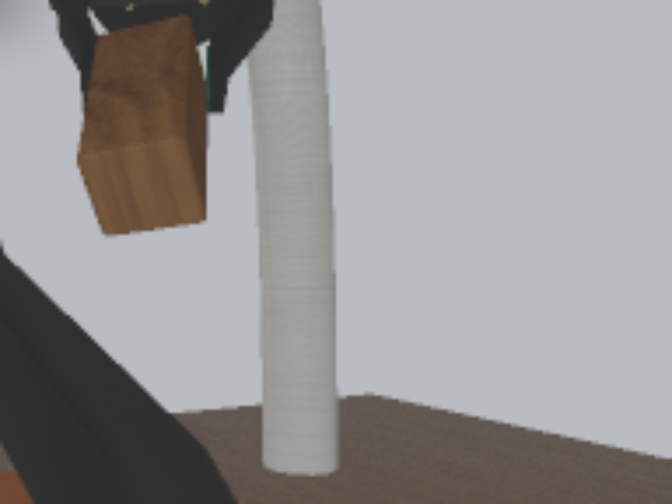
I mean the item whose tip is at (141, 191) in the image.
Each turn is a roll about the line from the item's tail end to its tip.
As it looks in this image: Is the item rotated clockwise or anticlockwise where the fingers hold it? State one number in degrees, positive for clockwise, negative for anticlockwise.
-11
